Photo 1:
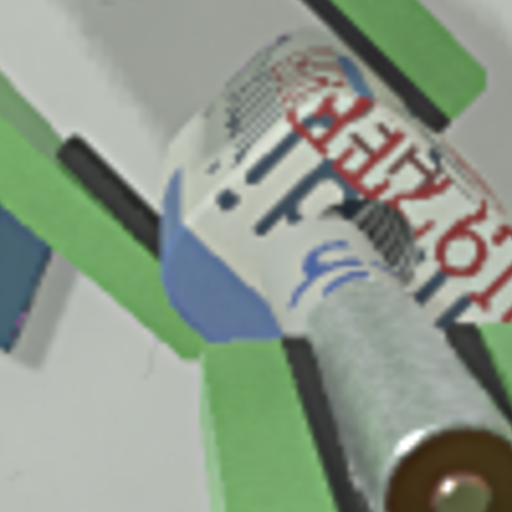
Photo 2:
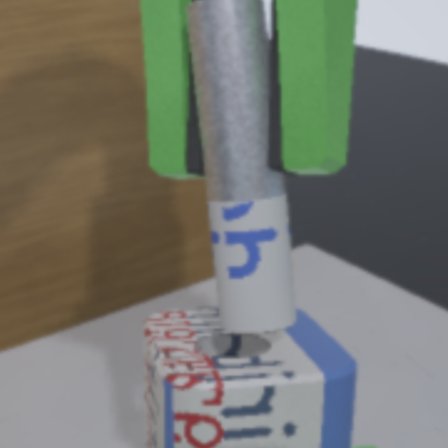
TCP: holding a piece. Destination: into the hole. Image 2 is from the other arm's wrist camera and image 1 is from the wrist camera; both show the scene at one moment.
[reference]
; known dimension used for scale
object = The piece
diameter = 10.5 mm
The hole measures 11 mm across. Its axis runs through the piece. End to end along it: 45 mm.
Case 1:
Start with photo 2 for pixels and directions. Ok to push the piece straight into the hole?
No. Swing the piece's rear end 5 degrees right and 3 degrees toward the camera, pivoting on its tip. Shift the piece 3.5 mm left and 1.9 mm away from the camera. Then push it straight in.
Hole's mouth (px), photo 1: x=359, y=255
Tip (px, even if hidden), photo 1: x=319, y=271
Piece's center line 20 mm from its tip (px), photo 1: x=370, y=355
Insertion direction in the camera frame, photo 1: [0.00, -0.13, 0.99]
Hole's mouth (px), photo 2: x=232, y=345
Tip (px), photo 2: x=258, y=325
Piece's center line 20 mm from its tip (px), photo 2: x=245, y=179
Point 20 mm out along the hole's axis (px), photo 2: x=233, y=204
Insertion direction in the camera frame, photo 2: [0.03, 0.97, 0.24]
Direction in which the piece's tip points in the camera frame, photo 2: [0.12, 0.98, 0.17]
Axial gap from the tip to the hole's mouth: 3.6 mm
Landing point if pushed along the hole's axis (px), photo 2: x=258, y=350
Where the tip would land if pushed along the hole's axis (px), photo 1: x=315, y=258
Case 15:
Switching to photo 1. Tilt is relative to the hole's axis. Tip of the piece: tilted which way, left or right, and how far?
6° to the left
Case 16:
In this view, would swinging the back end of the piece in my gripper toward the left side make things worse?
No
